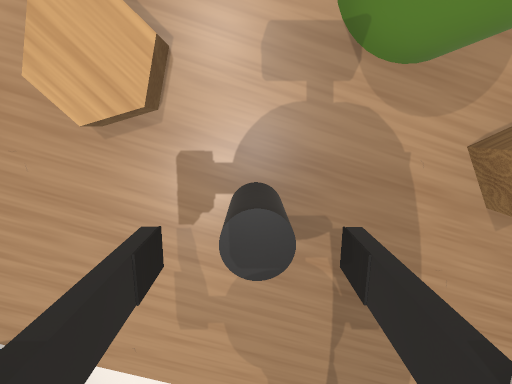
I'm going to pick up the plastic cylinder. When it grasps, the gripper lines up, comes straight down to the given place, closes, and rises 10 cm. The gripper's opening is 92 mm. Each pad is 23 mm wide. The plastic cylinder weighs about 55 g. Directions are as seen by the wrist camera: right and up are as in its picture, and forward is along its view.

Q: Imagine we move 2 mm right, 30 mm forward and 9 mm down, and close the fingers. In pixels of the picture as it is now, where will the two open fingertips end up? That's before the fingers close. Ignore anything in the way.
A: (182, 251) and (330, 251)

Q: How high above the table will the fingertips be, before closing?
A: 19 mm

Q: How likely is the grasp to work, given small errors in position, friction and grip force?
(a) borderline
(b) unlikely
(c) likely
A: b
